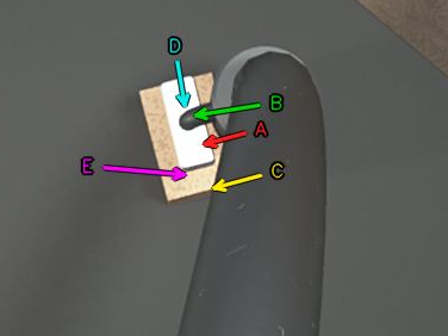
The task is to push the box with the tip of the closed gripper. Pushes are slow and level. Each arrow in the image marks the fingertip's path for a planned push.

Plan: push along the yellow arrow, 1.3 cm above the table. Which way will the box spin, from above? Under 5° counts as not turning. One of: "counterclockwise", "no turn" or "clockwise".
clockwise
